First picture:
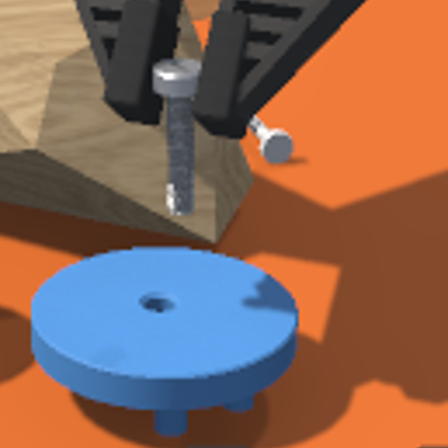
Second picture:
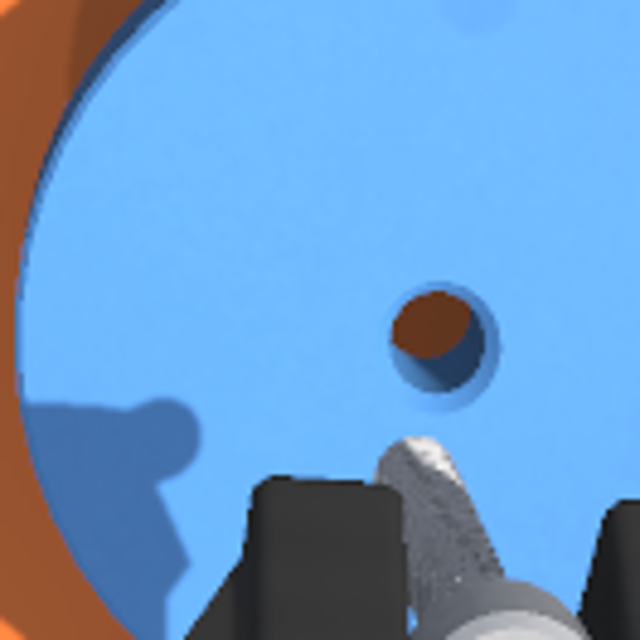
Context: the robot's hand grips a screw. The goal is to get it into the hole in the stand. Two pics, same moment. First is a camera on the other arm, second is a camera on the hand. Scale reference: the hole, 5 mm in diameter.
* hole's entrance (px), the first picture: [159, 301]
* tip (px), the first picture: [181, 210]
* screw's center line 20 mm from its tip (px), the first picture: [179, 83]
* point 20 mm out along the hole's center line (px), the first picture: [162, 183]
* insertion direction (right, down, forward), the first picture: [-0.05, 0.88, 0.47]
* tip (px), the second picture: [415, 481]
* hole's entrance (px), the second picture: [438, 347]
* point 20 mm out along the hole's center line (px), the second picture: [498, 517]
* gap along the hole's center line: 16 mm
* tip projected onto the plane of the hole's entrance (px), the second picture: [378, 350]
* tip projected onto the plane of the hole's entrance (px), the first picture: [179, 304]
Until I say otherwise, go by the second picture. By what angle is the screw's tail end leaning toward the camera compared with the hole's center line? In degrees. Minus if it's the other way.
1
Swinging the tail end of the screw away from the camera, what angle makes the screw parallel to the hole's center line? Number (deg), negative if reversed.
1
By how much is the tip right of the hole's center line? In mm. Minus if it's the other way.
-3
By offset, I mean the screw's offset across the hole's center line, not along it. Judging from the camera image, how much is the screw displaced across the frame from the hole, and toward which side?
3 mm toward the left
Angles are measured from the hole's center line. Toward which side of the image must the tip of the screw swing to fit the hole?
Right
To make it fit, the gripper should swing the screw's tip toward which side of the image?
Right
